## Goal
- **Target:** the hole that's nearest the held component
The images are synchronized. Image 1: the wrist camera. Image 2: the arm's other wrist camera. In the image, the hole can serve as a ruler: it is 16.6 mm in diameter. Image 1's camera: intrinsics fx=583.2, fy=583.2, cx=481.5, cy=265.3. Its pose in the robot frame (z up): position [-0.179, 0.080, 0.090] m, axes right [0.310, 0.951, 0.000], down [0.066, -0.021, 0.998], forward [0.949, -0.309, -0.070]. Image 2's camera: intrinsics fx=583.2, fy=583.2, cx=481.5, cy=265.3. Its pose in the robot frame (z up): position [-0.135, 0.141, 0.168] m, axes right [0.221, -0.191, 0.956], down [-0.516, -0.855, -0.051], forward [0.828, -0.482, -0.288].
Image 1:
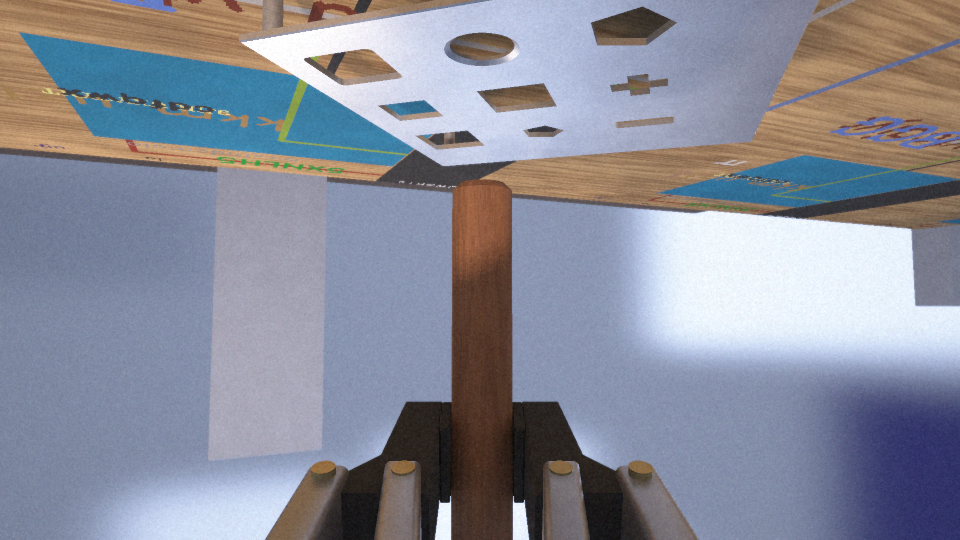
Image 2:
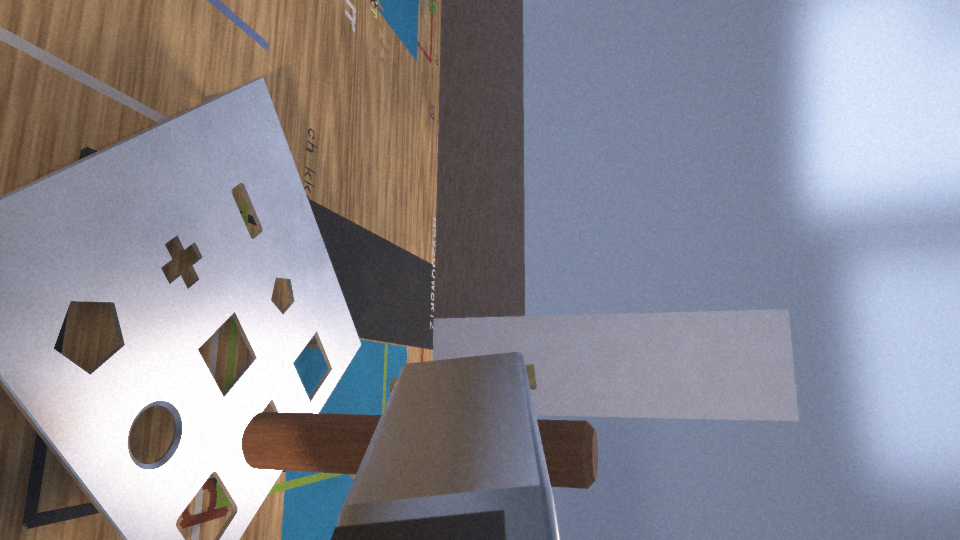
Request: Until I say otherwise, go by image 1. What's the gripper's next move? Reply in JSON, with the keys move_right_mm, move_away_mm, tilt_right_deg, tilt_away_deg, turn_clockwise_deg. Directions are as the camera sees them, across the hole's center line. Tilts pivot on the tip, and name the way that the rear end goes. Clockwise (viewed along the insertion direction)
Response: {"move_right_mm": 0.0, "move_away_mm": 0.5, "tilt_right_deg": 0, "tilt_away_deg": 0, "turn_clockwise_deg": 0}
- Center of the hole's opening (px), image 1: (482, 50)
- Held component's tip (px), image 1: (482, 184)
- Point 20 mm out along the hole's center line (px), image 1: (482, 127)
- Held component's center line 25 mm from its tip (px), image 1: (482, 283)
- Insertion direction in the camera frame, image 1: [0.00, -1.00, 0.07]
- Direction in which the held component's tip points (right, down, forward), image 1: [0.00, -1.00, 0.07]
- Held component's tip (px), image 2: (255, 439)
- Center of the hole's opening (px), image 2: (156, 434)
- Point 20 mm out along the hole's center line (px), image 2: (212, 436)
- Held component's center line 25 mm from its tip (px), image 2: (335, 443)
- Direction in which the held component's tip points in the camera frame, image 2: [-0.96, 0.05, 0.29]
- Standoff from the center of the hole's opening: 34.8 mm
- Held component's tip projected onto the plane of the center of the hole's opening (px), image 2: (155, 435)
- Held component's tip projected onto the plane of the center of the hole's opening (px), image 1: (482, 49)

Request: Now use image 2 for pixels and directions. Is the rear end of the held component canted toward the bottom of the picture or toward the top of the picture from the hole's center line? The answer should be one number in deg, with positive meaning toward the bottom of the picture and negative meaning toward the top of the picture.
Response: 0
